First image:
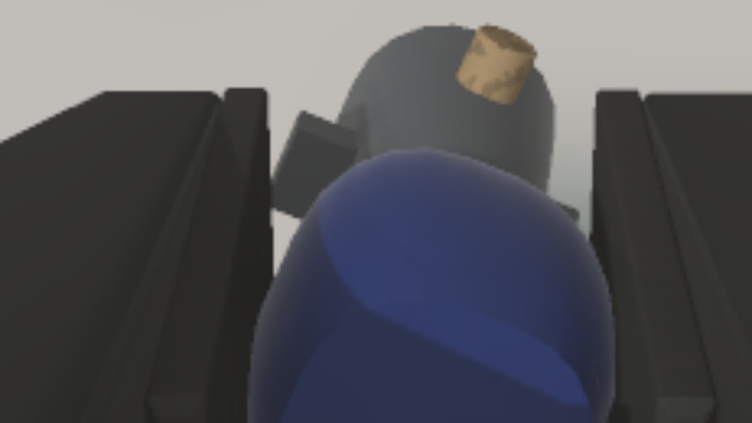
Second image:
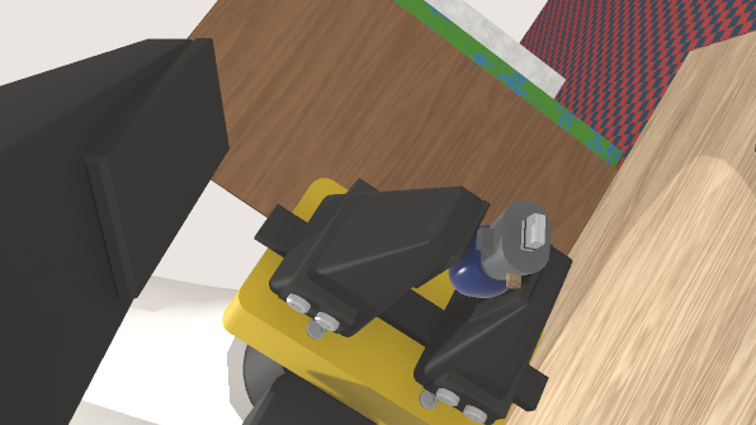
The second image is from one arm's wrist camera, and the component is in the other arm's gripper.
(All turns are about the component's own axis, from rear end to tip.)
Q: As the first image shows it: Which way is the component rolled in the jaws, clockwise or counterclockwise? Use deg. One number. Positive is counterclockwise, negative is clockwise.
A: -23
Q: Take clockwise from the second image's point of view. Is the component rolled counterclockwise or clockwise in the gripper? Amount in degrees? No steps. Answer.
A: Counterclockwise, 23°
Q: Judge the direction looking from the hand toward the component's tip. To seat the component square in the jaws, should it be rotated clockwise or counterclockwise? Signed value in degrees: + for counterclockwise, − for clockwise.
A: 23
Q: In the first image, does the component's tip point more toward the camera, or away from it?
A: Away
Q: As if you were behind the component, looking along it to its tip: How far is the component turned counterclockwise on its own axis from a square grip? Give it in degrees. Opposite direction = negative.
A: -23
